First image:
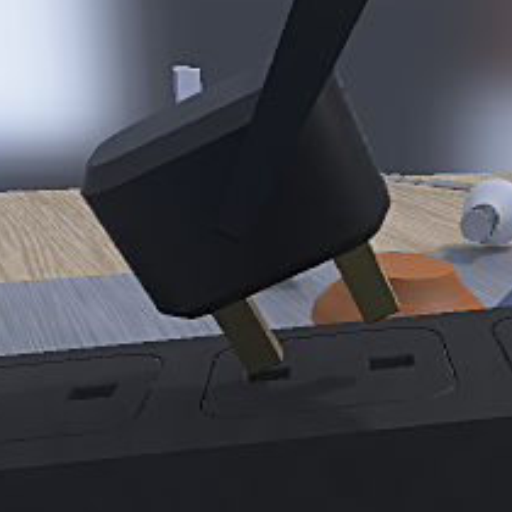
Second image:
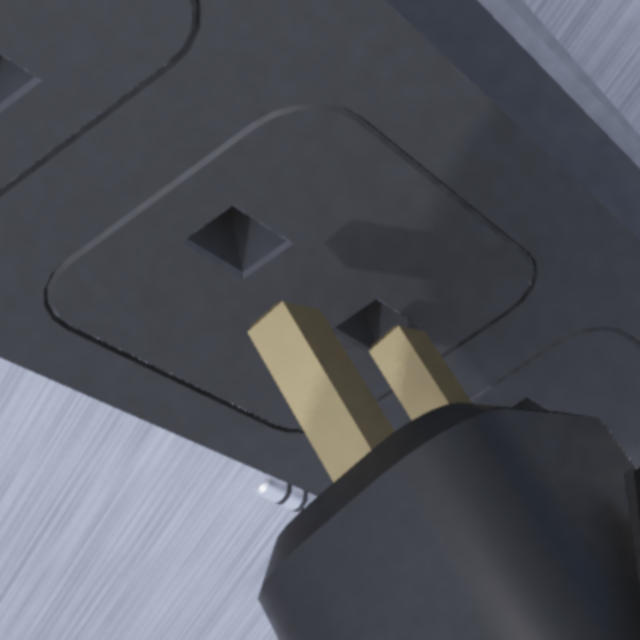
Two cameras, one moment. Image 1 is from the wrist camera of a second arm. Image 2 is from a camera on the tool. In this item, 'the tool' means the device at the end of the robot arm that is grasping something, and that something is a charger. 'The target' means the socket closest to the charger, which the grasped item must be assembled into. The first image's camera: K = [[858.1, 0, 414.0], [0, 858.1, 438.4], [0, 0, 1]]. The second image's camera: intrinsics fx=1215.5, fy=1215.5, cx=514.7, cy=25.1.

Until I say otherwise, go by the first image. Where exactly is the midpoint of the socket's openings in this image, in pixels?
(329, 367)
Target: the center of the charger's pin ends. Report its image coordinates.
(324, 339)
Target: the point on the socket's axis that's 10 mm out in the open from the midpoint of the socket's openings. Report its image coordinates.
(322, 314)
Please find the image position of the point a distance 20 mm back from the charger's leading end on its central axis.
(269, 239)
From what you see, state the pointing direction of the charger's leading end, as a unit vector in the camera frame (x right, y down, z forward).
[0.38, 0.74, 0.56]
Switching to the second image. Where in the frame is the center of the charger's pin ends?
(343, 327)
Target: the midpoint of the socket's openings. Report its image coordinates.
(312, 289)
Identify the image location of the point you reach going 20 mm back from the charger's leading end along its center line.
(457, 511)
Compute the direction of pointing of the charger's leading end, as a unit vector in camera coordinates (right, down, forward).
[-0.56, -0.68, 0.47]
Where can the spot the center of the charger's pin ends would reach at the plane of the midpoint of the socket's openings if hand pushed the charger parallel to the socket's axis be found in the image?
(330, 277)
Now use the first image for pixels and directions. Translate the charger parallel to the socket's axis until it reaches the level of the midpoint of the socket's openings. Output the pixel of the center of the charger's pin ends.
(328, 372)
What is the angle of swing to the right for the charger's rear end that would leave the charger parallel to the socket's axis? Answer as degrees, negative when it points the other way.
19.5
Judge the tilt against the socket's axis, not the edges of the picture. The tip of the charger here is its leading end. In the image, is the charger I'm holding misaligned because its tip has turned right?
Yes
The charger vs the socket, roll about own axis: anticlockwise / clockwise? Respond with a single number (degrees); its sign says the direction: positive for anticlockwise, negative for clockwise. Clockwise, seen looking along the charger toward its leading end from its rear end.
0.0
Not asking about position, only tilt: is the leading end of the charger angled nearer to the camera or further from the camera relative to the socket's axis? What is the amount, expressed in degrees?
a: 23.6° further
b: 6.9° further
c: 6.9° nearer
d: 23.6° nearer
b
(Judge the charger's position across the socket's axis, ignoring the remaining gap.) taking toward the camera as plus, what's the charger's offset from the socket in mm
+2.1 mm
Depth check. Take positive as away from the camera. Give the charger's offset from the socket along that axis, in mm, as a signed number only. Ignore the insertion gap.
-2.1
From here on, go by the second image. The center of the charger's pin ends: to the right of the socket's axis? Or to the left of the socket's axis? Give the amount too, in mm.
1.9 mm right
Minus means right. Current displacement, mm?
-1.9 mm
